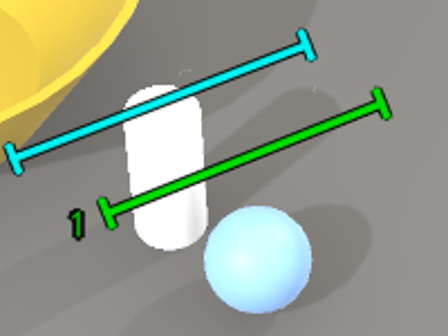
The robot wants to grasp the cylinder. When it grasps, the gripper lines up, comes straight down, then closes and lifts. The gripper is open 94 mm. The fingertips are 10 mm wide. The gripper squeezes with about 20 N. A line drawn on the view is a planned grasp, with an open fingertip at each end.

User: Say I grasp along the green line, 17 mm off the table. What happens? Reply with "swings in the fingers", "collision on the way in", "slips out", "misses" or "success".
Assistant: success
